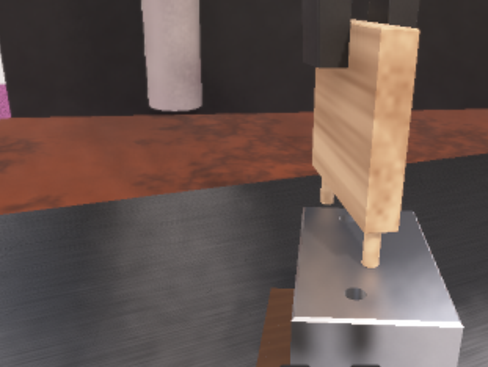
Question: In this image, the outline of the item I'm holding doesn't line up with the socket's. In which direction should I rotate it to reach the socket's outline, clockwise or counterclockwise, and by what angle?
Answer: Clockwise, 15°.

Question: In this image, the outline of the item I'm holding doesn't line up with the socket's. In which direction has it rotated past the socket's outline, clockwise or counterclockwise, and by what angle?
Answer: Counterclockwise, 15°.

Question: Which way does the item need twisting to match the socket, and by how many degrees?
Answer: Clockwise, 15°

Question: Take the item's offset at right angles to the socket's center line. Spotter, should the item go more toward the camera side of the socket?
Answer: Yes

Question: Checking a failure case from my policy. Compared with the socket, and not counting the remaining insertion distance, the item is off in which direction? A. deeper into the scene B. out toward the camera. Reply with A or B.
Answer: A

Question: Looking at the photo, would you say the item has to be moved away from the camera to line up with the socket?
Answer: No

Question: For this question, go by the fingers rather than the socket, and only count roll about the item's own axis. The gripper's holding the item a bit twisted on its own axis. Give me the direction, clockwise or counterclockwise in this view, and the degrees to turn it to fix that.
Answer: Counterclockwise, 7°

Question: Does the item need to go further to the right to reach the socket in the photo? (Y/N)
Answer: Y

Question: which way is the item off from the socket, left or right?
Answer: left

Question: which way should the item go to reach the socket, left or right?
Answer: right
